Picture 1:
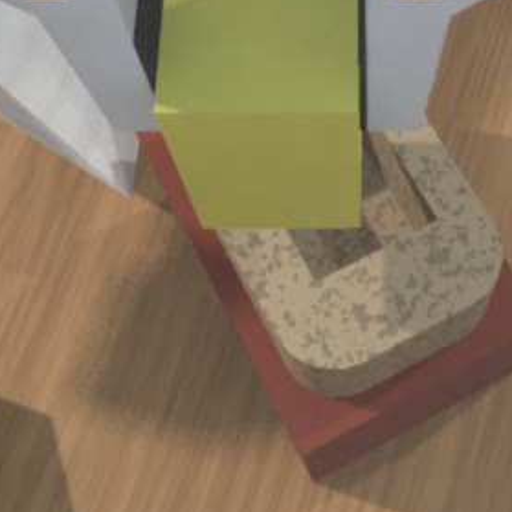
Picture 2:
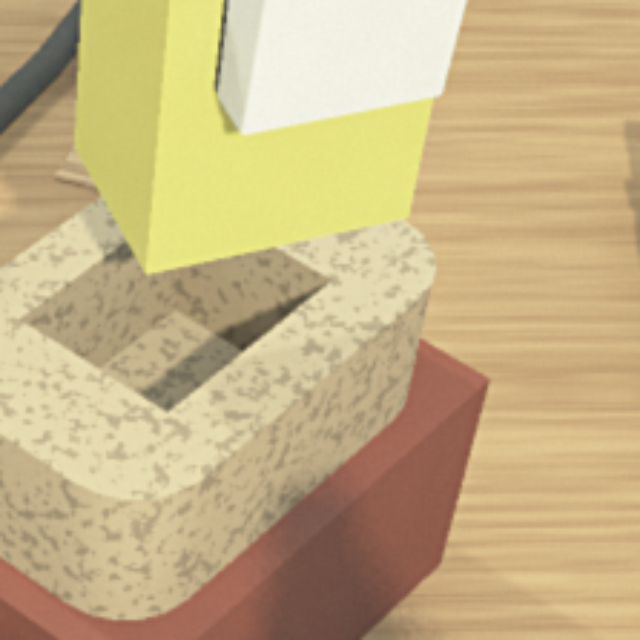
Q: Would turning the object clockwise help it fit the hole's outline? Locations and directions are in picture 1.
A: No.

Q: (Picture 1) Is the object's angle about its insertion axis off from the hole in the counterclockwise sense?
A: No.

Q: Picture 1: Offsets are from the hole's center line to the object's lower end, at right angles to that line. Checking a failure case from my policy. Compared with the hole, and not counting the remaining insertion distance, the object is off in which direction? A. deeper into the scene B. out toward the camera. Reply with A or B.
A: B

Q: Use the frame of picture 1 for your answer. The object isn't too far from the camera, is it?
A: No, it isn't.

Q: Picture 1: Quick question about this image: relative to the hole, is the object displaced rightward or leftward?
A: It's displaced leftward.

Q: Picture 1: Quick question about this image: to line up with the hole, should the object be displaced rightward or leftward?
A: It should be displaced rightward.

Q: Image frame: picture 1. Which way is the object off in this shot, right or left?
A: It's off to the left.
